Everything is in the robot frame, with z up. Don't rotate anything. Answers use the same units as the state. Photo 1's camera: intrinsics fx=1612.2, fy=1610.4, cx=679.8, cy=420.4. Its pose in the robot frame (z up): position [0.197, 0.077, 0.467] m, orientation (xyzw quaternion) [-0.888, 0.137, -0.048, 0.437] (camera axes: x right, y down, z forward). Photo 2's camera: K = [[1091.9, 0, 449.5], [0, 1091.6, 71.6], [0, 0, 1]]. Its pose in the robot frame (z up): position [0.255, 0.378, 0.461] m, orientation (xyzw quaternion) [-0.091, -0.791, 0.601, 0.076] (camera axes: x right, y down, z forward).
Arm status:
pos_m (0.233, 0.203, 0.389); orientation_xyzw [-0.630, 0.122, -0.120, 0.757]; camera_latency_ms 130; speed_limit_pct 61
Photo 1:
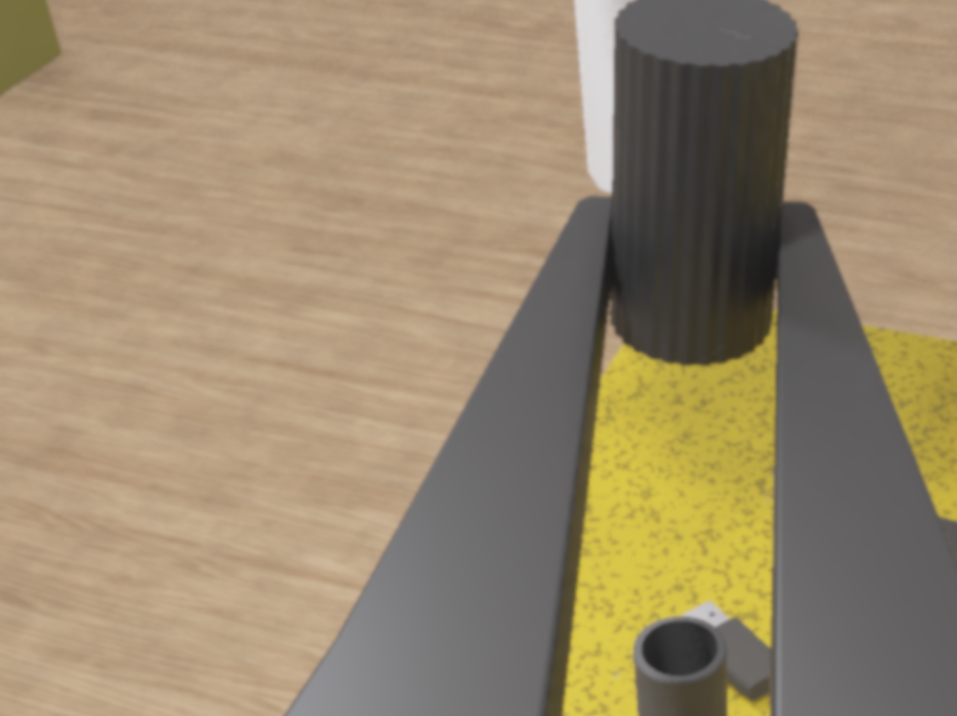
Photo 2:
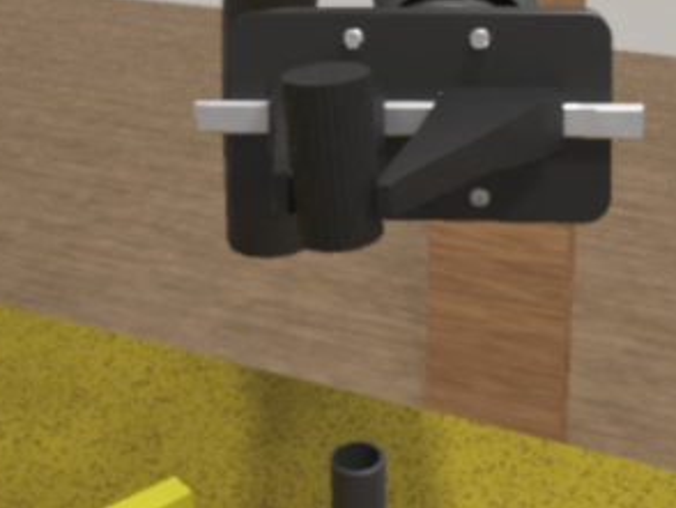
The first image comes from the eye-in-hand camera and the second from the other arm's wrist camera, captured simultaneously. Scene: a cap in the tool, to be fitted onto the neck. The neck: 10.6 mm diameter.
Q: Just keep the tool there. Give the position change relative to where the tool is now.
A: (0.000, 0.000, 0.000)
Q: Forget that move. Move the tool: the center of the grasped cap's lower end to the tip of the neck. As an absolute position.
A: (0.231, 0.204, 0.344)
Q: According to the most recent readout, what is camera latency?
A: 130 ms
